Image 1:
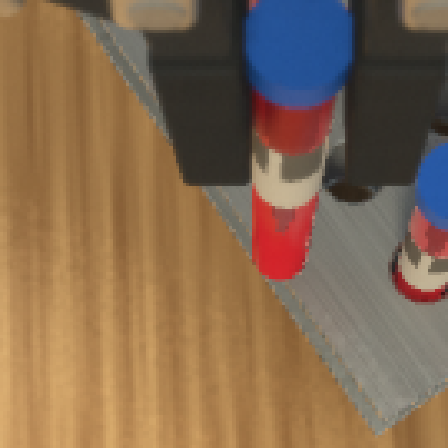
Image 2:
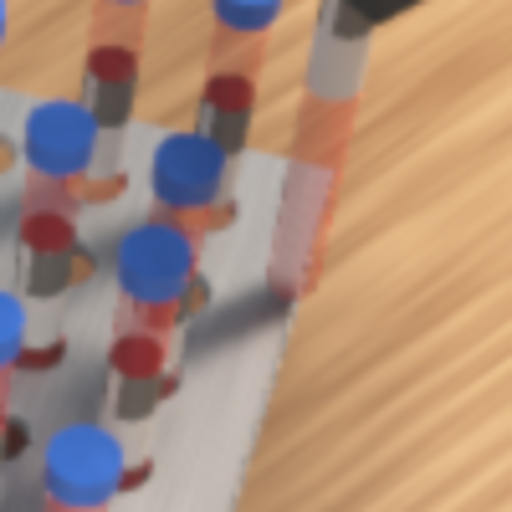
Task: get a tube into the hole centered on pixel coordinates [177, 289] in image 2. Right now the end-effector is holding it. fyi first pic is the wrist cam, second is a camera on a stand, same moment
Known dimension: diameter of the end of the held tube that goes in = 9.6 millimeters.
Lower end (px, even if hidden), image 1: [279, 254]
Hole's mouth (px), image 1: [352, 171]
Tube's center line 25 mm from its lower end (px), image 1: [283, 216]
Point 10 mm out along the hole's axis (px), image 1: [355, 153]
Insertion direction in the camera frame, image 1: [0.00, 0.23, 0.97]
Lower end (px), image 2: [290, 283]
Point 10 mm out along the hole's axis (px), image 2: [185, 250]
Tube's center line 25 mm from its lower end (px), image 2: [312, 179]
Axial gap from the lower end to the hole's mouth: 2.8 mm
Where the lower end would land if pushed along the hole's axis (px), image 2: [288, 293]
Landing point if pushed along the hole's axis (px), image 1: [280, 258]

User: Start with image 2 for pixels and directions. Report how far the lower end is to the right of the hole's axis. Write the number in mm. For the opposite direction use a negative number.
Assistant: 19.8

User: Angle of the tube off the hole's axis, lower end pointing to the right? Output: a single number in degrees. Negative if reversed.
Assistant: 2

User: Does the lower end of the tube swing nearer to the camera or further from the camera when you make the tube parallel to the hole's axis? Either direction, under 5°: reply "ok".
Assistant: ok

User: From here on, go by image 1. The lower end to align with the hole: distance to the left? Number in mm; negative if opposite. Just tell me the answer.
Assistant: -11.9
